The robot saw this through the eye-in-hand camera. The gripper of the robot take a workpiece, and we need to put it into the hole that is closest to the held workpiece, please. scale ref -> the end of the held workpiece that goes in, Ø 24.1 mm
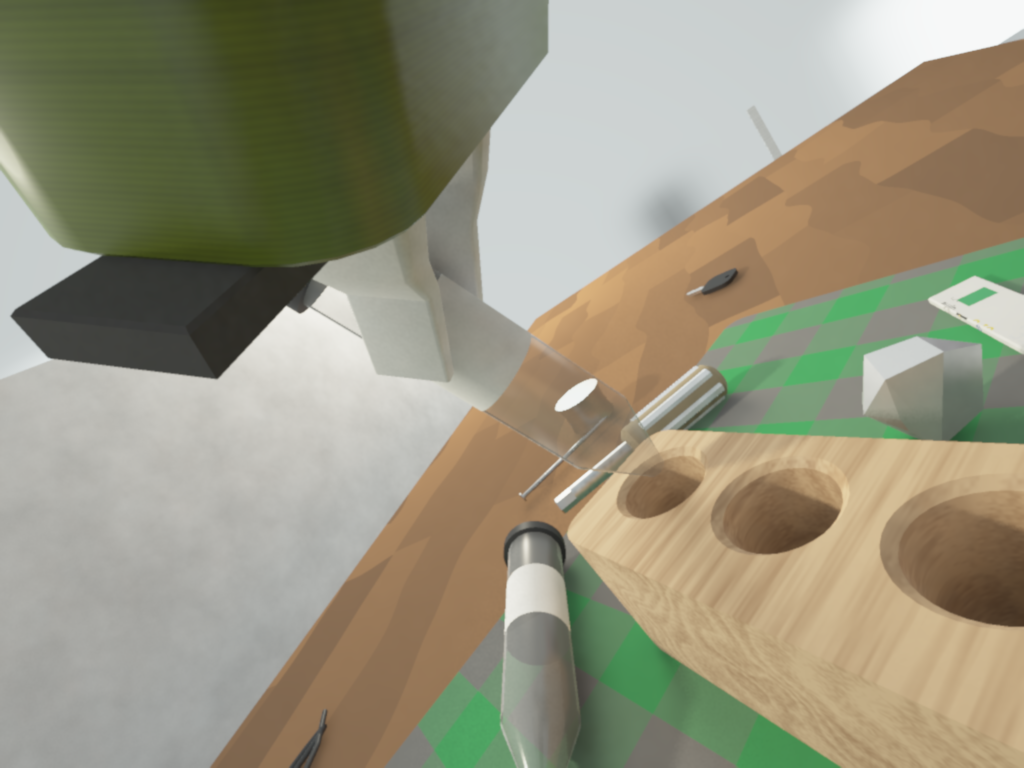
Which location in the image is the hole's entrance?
(659, 481)

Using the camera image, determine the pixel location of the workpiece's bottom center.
(656, 467)

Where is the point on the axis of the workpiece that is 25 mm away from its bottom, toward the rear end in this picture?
(589, 425)

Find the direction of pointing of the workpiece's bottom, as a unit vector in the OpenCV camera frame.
[0.82, 0.51, 0.25]

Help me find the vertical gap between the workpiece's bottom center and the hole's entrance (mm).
5

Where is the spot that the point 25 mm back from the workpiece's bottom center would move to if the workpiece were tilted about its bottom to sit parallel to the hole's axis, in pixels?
(608, 401)

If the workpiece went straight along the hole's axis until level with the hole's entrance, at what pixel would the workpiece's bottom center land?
(665, 479)

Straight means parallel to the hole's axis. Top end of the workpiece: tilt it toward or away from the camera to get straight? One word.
away

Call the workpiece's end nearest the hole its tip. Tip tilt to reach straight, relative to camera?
6° toward the camera.

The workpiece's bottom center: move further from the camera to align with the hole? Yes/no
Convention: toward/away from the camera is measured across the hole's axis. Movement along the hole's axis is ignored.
Yes

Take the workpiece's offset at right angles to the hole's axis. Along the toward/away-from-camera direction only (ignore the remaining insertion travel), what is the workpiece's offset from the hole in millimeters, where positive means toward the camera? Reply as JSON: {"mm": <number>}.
{"mm": 1}
